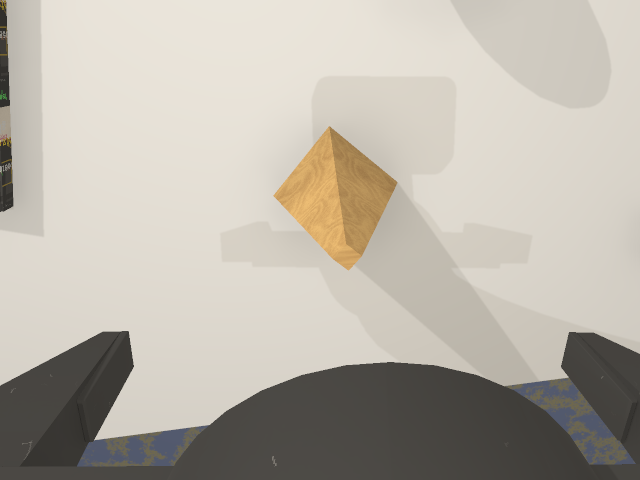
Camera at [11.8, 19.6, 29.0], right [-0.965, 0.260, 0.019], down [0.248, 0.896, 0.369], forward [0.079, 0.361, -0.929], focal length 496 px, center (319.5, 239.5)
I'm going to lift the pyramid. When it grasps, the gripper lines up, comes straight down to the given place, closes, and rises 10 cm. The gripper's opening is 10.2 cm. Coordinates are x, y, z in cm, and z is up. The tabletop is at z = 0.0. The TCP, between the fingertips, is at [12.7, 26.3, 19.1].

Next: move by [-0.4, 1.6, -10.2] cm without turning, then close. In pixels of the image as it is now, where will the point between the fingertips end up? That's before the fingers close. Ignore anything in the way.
[350, 243]

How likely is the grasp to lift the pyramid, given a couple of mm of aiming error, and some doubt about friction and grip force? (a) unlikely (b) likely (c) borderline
b

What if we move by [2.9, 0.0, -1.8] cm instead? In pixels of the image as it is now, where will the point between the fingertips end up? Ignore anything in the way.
[242, 334]

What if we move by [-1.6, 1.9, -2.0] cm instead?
[414, 351]
